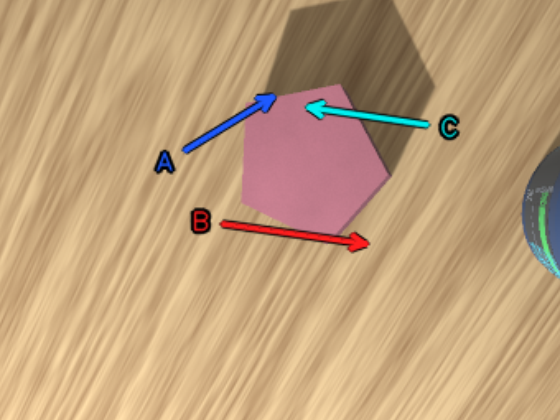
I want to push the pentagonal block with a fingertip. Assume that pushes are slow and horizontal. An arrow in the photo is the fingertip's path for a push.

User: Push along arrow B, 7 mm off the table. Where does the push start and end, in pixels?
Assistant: From (223, 223) to (365, 243)

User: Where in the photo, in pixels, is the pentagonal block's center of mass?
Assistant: (313, 164)

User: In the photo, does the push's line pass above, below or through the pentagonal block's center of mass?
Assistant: Below it

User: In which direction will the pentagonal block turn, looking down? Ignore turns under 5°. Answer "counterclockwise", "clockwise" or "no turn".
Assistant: counterclockwise
